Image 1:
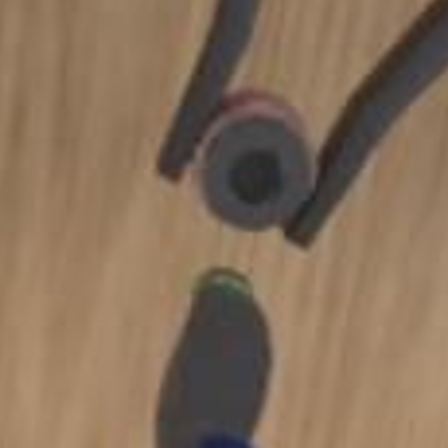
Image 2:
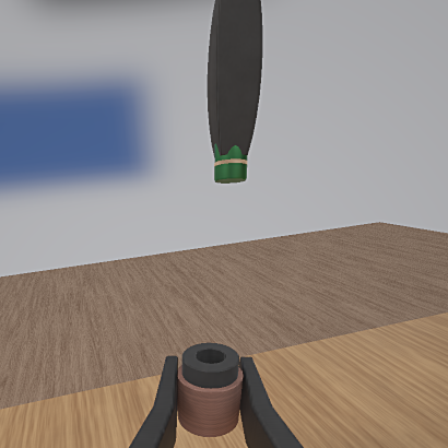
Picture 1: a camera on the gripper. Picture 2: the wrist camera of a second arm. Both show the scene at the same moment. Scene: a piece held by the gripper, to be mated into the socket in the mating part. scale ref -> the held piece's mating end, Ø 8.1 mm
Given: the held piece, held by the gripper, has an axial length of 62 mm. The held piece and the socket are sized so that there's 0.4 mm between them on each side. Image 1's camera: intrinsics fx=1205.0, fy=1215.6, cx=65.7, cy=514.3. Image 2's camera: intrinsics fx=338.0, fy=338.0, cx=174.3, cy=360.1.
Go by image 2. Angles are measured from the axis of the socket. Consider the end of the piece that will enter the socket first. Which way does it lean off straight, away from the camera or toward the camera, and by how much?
Toward the camera, 10.7°

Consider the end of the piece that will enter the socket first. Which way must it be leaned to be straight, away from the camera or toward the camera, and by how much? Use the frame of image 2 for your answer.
Away from the camera, 10.7°

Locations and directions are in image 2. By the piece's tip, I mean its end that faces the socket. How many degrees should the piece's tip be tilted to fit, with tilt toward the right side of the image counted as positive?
-1.9°

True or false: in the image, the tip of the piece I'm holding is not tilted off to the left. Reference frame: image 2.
True

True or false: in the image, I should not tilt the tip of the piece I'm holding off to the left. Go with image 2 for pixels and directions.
False

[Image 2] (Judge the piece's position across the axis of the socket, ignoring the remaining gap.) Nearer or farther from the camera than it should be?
farther

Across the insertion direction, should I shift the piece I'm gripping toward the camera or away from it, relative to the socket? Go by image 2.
I should shift it toward the camera.

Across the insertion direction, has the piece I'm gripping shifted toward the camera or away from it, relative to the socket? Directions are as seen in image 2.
It has shifted away from the camera.

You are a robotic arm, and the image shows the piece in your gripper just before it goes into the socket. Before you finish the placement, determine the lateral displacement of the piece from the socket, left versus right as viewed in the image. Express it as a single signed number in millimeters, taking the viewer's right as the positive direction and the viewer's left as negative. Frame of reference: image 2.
+3.0 mm
